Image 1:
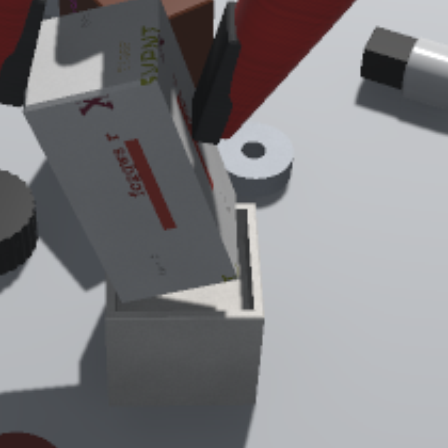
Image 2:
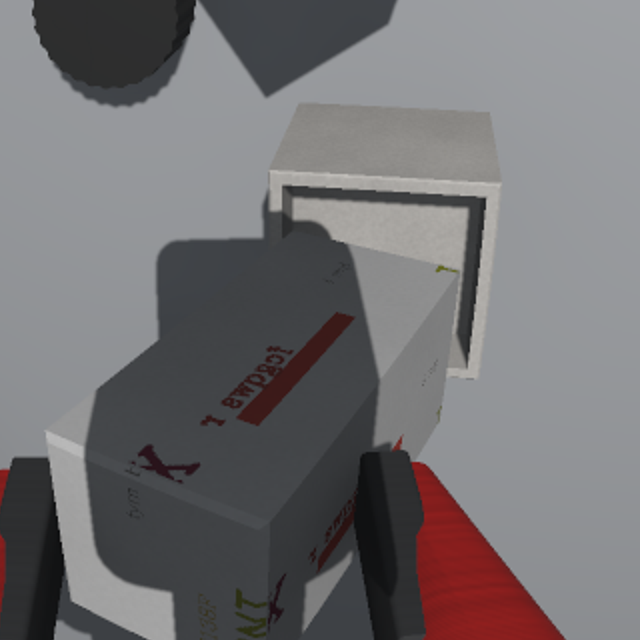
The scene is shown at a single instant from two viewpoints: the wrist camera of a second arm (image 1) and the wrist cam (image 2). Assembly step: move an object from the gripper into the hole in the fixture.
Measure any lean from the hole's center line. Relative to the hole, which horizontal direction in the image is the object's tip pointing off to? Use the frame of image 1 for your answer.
Right
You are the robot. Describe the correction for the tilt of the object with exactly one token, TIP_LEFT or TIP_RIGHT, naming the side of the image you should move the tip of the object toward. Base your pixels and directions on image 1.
TIP_LEFT
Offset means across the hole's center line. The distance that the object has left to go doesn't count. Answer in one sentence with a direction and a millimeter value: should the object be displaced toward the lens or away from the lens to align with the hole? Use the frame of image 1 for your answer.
It should be displaced 4 mm away from the lens.
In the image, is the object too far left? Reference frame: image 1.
Yes
